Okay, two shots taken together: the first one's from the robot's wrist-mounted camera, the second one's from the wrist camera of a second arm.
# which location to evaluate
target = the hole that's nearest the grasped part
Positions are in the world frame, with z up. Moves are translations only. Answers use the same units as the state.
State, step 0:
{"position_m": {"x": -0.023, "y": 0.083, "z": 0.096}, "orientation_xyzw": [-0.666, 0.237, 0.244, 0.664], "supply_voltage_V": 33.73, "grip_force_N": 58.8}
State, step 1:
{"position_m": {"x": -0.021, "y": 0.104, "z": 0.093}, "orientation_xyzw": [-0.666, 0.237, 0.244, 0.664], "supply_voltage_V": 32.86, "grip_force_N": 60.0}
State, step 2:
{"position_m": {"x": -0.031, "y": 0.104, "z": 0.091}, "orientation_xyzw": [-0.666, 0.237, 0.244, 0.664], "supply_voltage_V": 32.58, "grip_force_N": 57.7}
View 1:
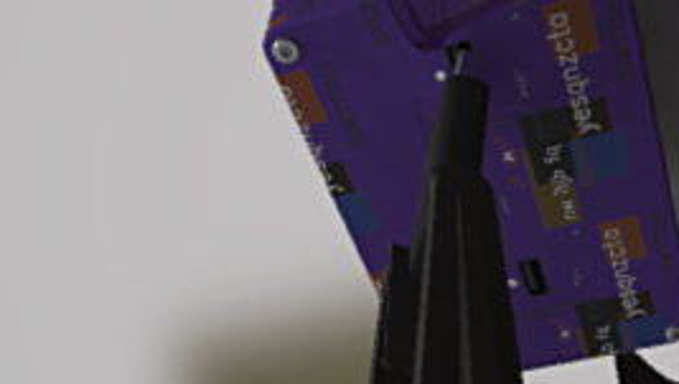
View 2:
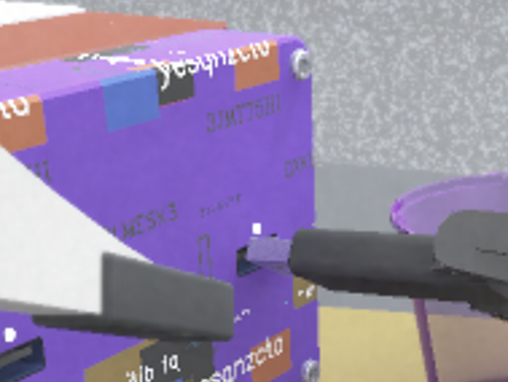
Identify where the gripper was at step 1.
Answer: {"x": -0.021, "y": 0.104, "z": 0.093}
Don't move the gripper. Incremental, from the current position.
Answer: {"x": 0.000, "y": 0.000, "z": 0.000}
